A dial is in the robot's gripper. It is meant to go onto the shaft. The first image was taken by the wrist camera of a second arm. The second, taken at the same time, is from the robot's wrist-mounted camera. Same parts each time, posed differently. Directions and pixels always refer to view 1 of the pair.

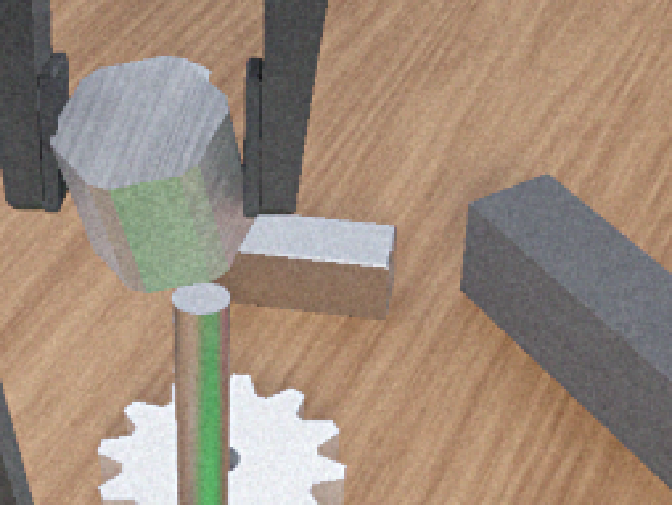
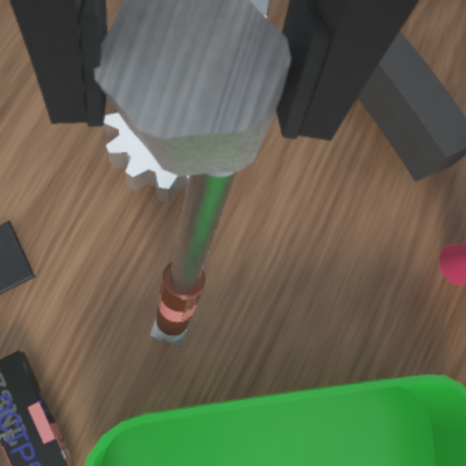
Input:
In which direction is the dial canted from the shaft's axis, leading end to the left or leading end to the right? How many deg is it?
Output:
11 degrees right
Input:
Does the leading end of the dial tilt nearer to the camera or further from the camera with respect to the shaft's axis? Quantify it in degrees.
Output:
19 degrees further
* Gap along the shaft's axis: 9.9 mm

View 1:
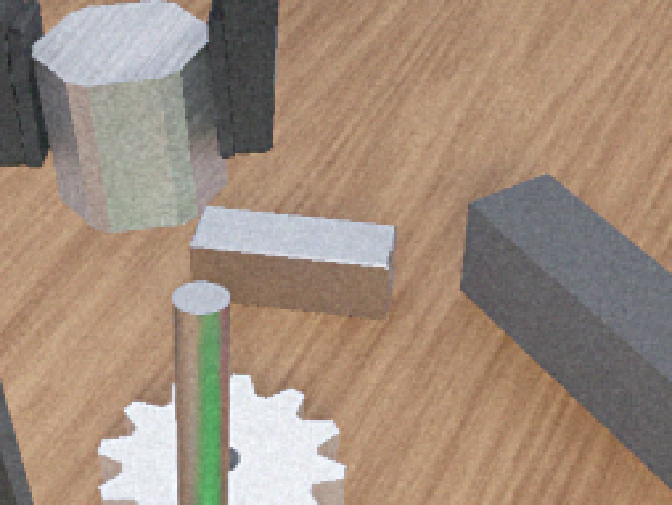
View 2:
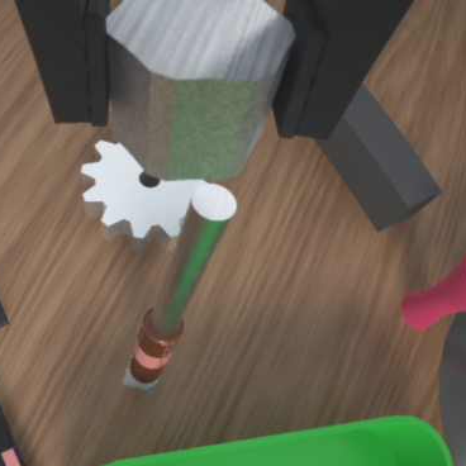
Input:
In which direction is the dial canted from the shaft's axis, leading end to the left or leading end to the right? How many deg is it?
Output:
5 degrees right
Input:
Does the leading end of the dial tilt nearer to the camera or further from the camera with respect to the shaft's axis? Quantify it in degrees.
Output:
3 degrees further
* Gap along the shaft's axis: 16.1 mm

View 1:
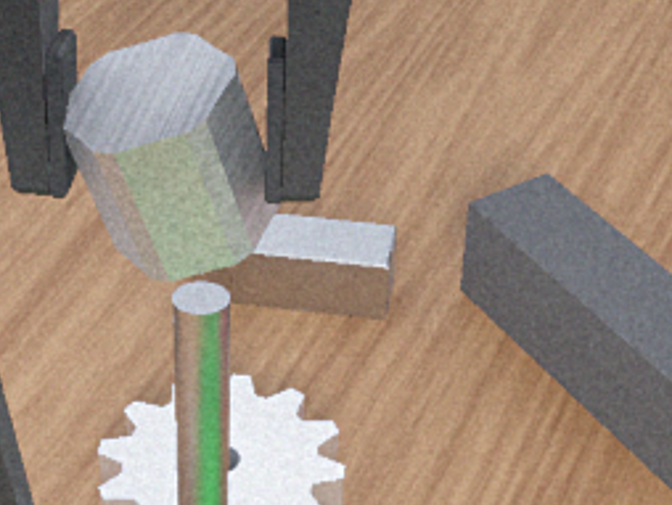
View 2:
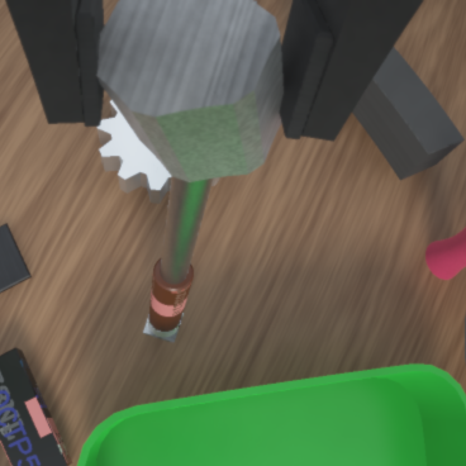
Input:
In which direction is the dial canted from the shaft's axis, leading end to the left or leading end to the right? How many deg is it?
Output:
17 degrees right
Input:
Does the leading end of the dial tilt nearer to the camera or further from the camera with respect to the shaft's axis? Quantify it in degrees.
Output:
9 degrees further
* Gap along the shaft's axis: 15.3 mm

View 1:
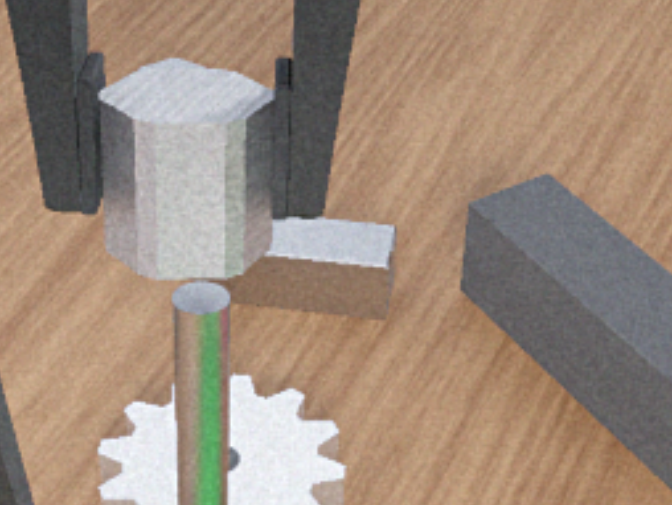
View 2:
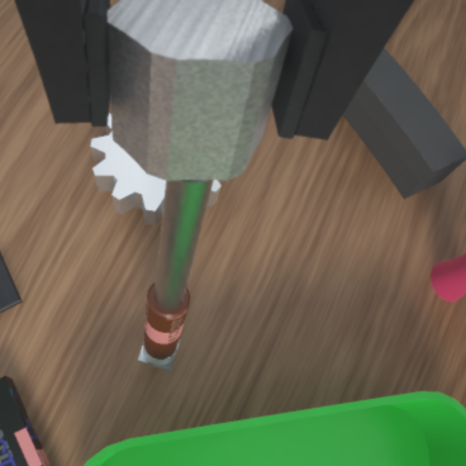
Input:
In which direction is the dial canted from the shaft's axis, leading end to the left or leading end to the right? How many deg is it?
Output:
0 degrees
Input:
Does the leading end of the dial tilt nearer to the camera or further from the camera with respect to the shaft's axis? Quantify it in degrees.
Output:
7 degrees nearer
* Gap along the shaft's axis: 8.5 mm

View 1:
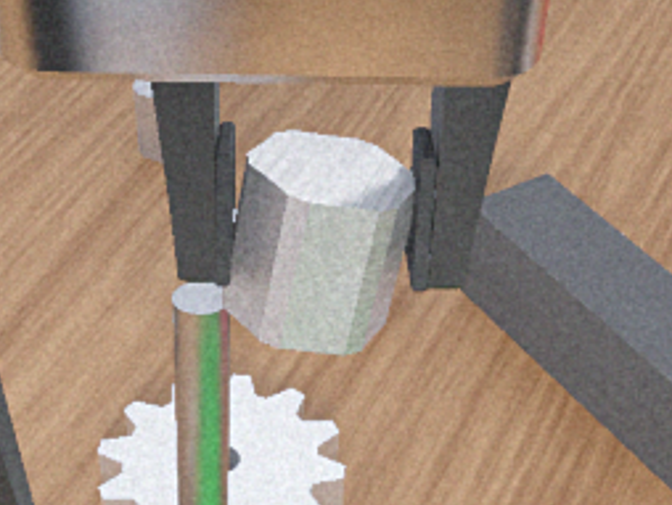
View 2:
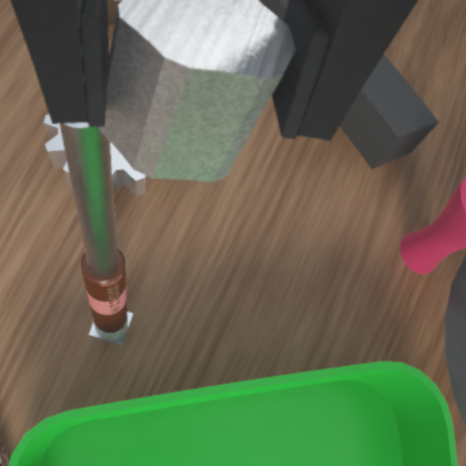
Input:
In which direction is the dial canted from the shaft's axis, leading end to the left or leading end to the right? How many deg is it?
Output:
9 degrees left
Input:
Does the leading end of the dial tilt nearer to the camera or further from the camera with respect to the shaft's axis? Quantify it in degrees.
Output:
4 degrees nearer
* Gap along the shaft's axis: 2.1 mm

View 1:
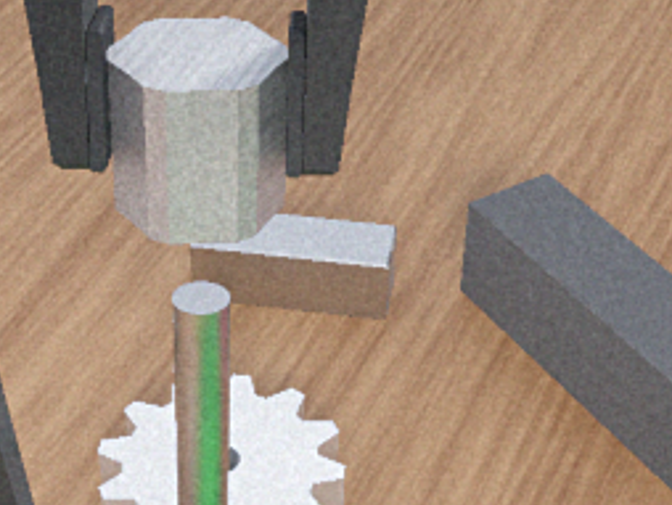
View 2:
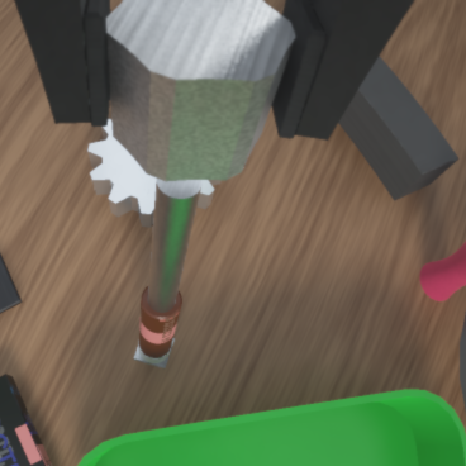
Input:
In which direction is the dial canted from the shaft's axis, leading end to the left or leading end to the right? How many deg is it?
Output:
0 degrees
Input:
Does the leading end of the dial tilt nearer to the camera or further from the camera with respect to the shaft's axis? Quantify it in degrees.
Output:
0 degrees
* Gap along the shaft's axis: 15.4 mm
